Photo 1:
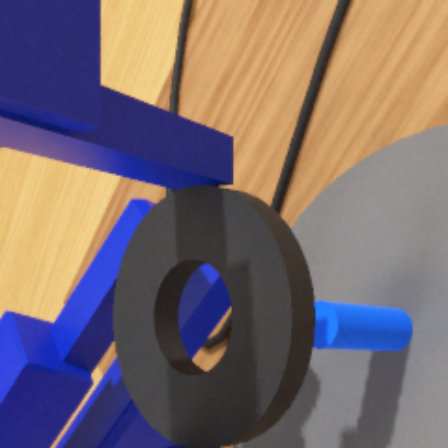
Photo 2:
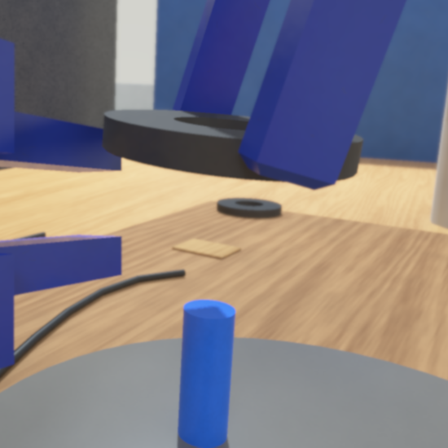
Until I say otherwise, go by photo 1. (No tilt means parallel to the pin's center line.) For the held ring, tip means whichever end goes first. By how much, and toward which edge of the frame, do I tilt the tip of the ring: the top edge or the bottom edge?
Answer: 2.8° toward the bottom edge

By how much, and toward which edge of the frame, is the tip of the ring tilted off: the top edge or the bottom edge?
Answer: 2.8° toward the top edge

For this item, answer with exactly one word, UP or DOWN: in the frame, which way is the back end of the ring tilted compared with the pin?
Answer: DOWN

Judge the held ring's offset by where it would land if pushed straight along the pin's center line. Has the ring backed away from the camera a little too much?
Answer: No

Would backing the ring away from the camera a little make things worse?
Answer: No

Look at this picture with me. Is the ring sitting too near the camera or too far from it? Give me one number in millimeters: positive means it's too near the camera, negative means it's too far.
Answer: +1.4 mm

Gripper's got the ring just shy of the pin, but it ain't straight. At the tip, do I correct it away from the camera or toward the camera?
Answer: Toward

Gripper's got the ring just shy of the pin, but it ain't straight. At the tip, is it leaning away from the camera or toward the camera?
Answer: Away

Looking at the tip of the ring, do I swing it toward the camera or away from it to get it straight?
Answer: Toward
